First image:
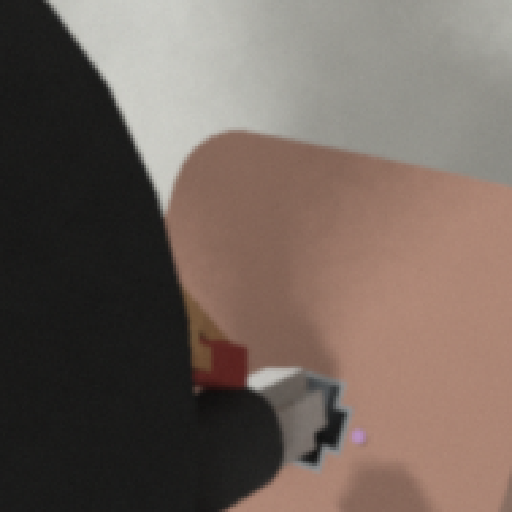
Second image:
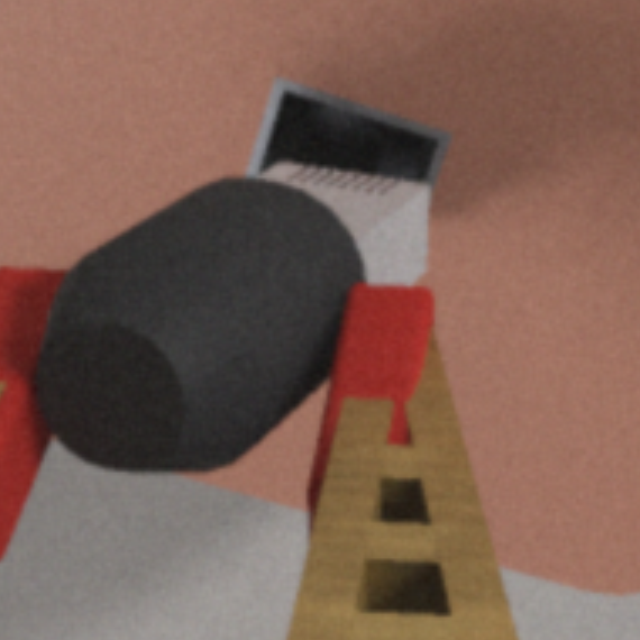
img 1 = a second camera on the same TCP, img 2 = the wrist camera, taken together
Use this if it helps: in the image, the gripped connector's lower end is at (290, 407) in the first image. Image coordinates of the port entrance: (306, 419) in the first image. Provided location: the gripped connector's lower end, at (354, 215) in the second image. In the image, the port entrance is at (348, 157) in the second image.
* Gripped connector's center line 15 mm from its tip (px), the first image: (237, 436)
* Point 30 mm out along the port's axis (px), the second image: (308, 338)
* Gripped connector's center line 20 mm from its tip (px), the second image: (234, 305)
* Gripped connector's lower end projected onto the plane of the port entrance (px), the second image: (363, 170)
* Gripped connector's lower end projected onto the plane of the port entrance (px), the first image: (313, 411)

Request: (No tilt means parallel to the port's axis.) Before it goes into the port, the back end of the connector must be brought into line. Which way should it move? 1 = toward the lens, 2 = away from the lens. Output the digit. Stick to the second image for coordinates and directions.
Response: 2

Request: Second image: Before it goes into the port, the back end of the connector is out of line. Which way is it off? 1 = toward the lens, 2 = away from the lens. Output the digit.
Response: 1

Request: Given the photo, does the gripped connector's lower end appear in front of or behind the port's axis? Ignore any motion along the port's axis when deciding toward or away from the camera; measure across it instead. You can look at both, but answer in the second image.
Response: Behind

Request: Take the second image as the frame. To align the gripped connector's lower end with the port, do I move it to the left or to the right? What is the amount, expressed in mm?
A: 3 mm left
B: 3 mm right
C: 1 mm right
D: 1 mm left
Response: D

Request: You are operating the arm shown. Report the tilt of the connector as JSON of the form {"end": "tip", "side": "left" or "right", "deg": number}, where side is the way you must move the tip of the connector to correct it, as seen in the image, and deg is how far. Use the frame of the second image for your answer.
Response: {"end": "tip", "side": "left", "deg": 19}

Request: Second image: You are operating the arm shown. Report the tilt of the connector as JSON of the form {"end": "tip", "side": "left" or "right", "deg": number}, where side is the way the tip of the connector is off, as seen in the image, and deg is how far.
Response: {"end": "tip", "side": "right", "deg": 19}

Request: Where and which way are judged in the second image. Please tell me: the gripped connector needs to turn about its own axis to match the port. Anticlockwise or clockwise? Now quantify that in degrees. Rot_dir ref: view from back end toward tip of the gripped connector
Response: Clockwise, 17 degrees

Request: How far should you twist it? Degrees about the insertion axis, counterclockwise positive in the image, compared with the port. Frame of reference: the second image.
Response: -17
